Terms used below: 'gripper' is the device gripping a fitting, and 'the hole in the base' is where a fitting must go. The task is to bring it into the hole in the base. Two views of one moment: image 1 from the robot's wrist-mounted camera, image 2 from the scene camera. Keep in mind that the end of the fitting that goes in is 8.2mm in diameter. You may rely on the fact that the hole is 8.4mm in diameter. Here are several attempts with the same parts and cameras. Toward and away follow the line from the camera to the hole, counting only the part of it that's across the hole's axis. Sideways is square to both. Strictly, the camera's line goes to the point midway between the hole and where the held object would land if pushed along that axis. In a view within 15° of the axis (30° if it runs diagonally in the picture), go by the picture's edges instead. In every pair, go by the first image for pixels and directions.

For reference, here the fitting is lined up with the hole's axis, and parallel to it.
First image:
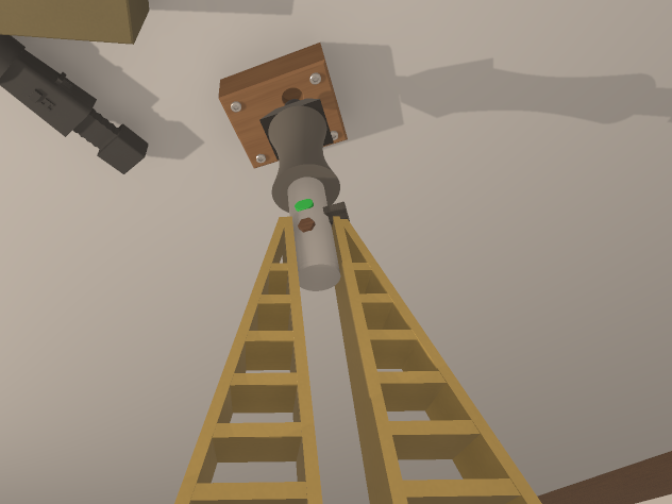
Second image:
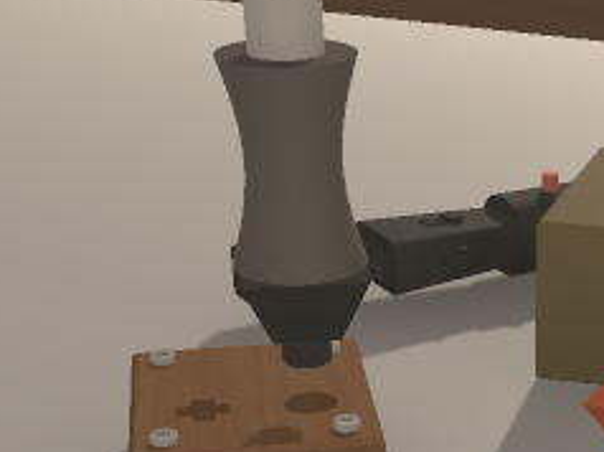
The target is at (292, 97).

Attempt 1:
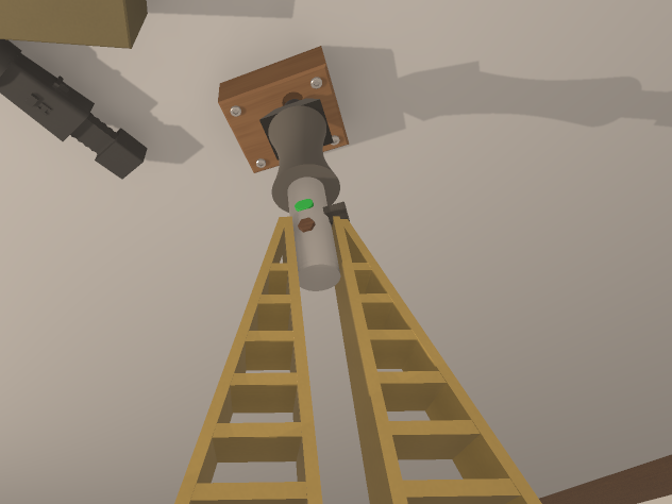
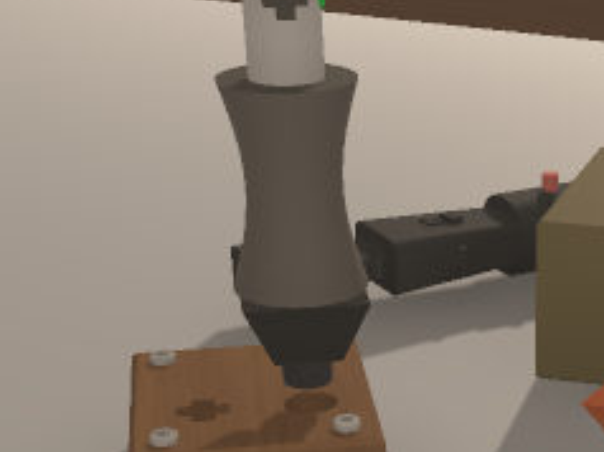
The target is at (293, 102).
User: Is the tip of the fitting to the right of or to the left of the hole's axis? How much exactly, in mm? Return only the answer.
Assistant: 0.0 mm

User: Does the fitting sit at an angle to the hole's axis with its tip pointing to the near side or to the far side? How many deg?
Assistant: 0.0°
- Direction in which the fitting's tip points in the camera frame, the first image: [-0.02, -0.70, 0.71]

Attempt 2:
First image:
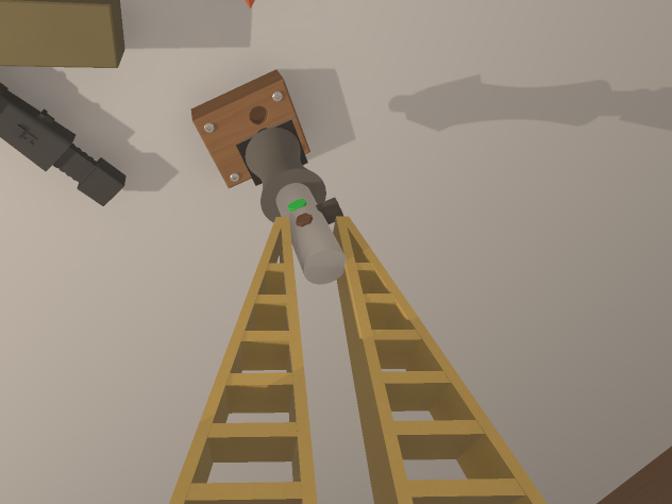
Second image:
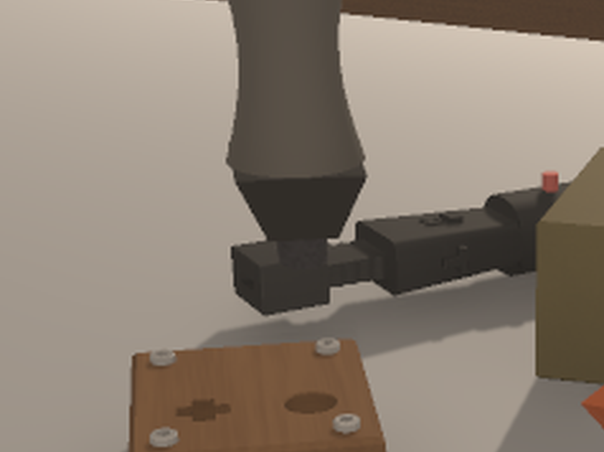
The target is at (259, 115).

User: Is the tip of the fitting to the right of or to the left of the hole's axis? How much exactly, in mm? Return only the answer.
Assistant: 1.5 mm left

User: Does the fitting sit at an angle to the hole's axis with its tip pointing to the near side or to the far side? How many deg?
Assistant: 0.0°
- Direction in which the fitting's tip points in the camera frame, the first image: [-0.17, -0.54, 0.82]

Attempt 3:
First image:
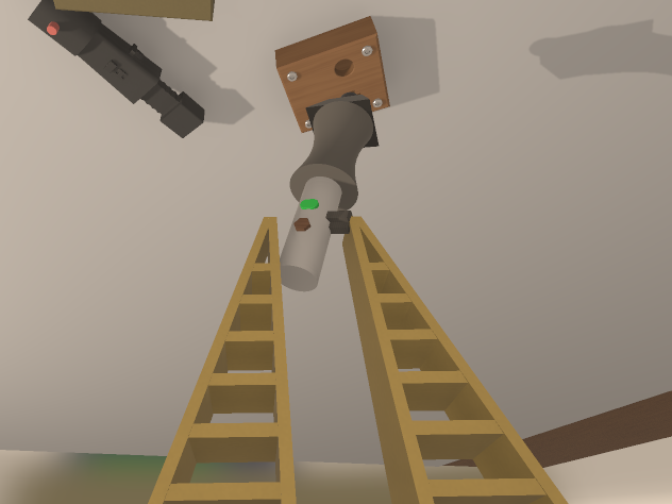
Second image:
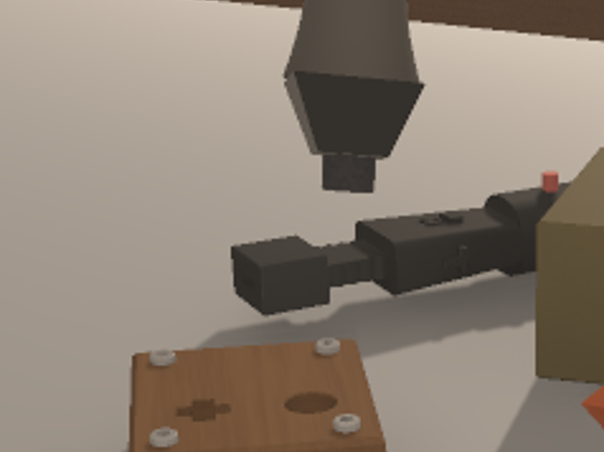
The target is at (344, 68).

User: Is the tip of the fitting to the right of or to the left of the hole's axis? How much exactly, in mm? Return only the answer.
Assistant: 0.9 mm left

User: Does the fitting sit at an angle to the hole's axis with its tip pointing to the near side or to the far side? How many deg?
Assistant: 7.5° to the far side
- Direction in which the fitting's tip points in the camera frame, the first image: [0.31, -0.72, 0.62]

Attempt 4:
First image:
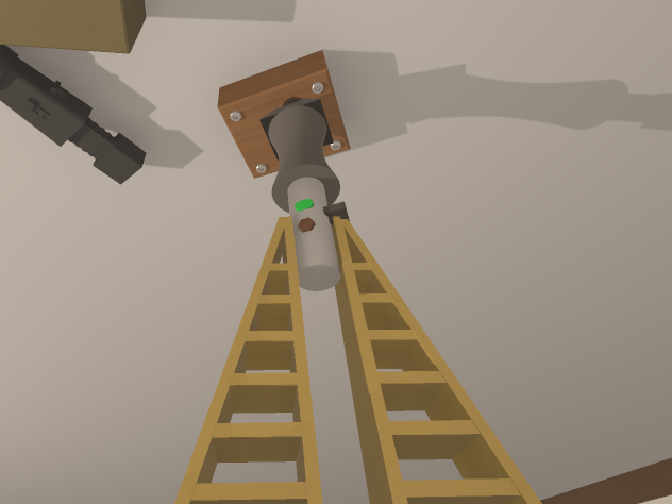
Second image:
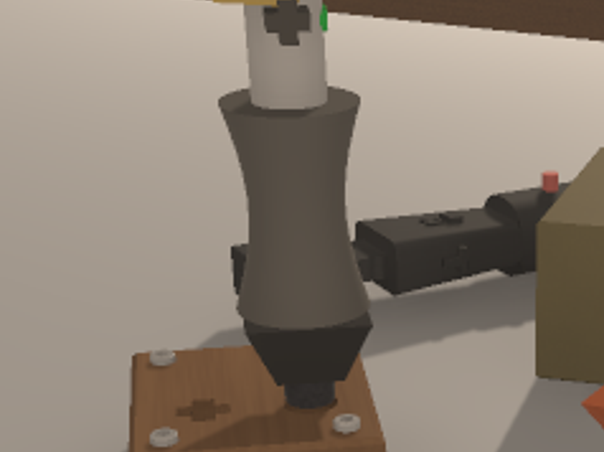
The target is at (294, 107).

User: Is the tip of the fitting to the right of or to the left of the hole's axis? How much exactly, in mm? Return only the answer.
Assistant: 0.0 mm

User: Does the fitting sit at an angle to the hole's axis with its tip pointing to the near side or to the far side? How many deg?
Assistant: 0.0°
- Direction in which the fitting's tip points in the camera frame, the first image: [-0.01, -0.70, 0.71]
